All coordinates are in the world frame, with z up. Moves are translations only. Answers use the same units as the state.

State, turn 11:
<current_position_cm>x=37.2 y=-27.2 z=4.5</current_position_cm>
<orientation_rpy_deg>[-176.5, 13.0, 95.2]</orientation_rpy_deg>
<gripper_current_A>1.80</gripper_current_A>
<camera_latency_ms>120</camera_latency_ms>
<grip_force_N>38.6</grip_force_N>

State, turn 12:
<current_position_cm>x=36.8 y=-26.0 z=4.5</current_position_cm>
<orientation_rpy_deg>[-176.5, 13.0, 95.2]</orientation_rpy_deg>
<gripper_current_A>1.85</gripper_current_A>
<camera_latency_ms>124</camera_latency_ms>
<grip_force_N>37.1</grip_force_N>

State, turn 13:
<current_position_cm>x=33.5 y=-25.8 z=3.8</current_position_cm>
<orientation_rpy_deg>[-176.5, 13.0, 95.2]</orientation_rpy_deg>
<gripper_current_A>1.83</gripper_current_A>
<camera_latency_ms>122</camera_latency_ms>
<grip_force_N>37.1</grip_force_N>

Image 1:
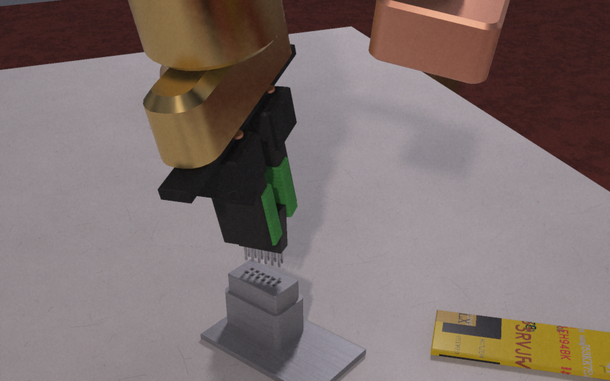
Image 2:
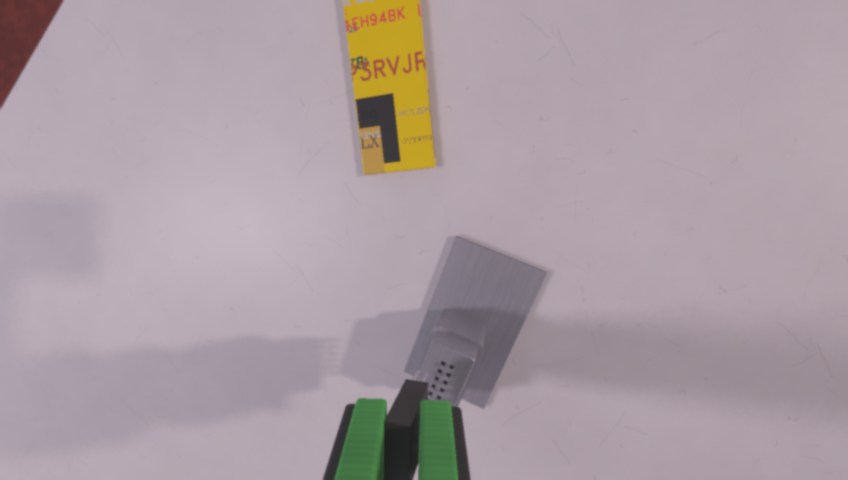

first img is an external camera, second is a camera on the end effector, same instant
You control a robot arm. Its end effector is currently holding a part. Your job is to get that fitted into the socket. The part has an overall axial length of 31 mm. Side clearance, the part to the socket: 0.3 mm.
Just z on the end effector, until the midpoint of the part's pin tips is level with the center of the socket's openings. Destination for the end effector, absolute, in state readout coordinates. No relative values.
x=33.5 y=-25.8 z=3.3
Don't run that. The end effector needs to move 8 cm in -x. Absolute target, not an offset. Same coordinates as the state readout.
x=25.5 y=-25.8 z=3.8
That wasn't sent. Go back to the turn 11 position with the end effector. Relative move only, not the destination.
x=3.7 y=-1.4 z=0.7
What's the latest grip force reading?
37.1 N
